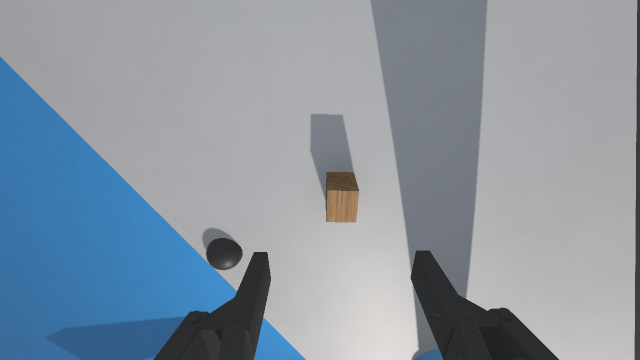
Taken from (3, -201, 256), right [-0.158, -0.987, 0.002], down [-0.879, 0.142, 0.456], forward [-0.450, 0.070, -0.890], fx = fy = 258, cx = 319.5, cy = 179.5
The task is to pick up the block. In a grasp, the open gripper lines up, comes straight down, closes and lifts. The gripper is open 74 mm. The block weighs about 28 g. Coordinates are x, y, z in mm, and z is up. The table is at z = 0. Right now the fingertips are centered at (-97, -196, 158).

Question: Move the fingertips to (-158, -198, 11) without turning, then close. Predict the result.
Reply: It's held firmly, and lifts cleanly.

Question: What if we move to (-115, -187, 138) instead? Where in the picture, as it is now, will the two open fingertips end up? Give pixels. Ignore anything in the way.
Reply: (267, 265) and (387, 263)

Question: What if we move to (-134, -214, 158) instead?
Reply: (315, 309) and (443, 308)

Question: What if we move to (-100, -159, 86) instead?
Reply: (240, 205) and (334, 204)

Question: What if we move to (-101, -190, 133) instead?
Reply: (268, 240) and (389, 238)

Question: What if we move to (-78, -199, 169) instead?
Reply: (259, 253) and (426, 251)

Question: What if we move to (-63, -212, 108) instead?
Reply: (294, 163) and (412, 162)

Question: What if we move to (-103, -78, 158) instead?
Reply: (64, 298) and (197, 297)

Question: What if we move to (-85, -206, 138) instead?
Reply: (286, 221) and (418, 219)
